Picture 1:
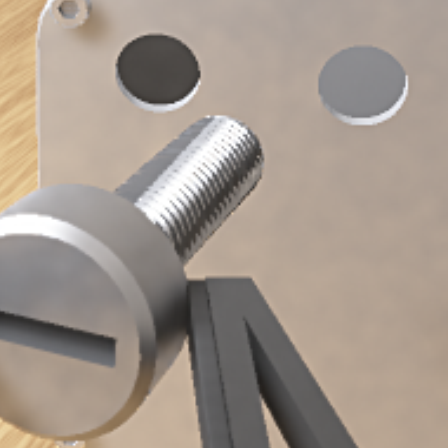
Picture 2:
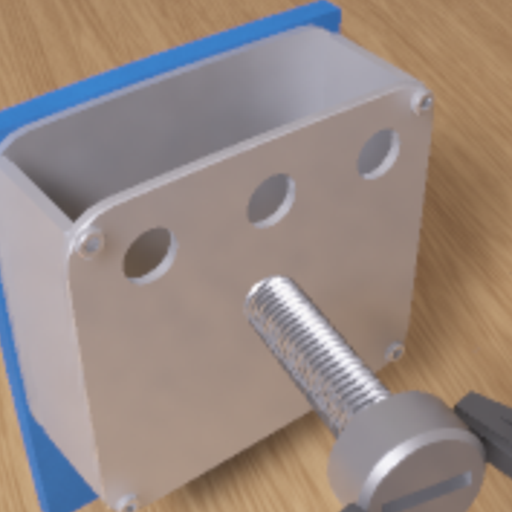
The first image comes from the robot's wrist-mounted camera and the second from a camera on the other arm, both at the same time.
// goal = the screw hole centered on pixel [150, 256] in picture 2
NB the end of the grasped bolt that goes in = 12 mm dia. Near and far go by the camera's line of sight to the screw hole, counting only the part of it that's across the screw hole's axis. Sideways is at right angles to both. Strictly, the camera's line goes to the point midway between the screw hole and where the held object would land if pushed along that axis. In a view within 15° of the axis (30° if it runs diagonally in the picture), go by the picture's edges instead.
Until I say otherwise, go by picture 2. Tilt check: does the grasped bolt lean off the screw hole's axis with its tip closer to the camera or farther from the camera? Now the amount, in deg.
15° farther
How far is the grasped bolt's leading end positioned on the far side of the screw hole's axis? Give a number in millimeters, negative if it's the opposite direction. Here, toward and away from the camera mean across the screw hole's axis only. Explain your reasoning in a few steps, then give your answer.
Picture 2: tip at (271, 301), screw hole at (150, 256)
Picture 1: tip at (222, 156), screw hole at (157, 73)
Let g be the gap along the axis, d the offset away from picture 2's camera, and s the offset downward in picture 2
s ≈ -9.0 mm
In picture 2 it looks 22.9 mm out along the axis: 0.73 g + 0.68 d + 0.02 s = 22.9
In picture 1 it looks 11.0 mm across the axis (right is positive): 0.7 d - 0.72 s = 11.0
Solving: g = 25.6 mm, d = 6.5 mm
=> 6.5
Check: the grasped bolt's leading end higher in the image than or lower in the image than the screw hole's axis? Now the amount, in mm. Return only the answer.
9.0 mm higher
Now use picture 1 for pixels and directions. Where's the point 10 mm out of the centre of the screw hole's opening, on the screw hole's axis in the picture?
(151, 100)
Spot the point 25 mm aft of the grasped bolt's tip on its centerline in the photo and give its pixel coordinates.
(161, 216)
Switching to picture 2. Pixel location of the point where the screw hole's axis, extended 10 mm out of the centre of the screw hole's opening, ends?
(178, 281)
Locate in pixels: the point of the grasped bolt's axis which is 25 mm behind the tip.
(327, 371)
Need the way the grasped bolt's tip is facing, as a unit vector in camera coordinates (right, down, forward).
[-0.48, -0.53, 0.70]
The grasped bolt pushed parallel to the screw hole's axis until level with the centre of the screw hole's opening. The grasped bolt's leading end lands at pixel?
(196, 236)
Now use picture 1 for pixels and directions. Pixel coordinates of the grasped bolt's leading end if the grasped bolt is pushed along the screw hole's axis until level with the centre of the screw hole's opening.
(230, 80)
